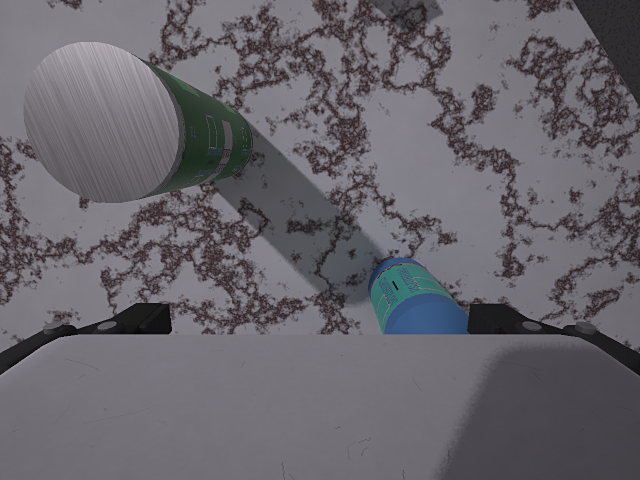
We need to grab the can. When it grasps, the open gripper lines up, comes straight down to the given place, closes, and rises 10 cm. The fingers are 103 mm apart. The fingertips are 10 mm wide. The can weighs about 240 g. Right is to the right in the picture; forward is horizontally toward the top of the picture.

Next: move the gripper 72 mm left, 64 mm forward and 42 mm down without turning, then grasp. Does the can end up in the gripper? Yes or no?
Yes

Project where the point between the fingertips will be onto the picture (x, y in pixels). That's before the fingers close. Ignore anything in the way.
[149, 131]

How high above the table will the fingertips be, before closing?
107 mm
